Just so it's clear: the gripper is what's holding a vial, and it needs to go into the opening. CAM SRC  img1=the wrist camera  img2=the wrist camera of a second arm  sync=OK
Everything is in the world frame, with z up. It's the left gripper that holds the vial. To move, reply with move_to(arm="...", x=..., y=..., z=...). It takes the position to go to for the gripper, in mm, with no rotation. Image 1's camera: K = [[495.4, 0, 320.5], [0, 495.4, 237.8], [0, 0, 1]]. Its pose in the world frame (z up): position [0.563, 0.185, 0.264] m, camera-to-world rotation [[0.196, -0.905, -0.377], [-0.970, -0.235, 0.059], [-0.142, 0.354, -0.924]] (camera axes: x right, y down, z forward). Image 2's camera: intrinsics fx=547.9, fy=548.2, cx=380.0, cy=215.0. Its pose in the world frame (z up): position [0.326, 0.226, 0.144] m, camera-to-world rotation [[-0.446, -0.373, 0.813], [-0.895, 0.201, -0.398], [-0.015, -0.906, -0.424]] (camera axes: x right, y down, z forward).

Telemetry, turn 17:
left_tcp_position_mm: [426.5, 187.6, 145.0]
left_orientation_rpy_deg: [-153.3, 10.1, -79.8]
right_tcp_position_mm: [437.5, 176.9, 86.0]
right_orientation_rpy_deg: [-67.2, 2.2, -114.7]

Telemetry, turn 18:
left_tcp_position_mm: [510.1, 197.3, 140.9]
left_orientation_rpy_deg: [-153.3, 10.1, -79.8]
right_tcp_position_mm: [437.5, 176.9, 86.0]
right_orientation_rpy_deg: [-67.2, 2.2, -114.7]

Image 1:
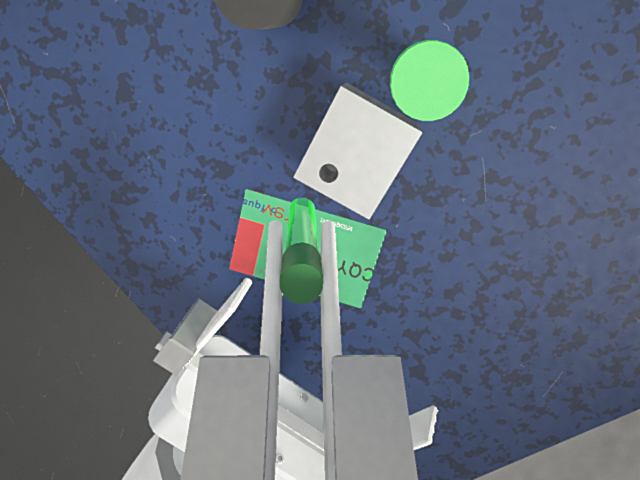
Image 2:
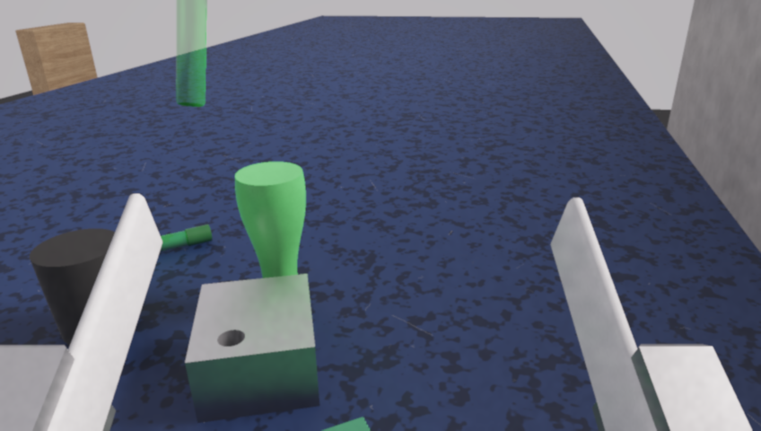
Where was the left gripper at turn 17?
[426.5, 187.6, 145.0]
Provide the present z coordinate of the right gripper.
86.0 mm
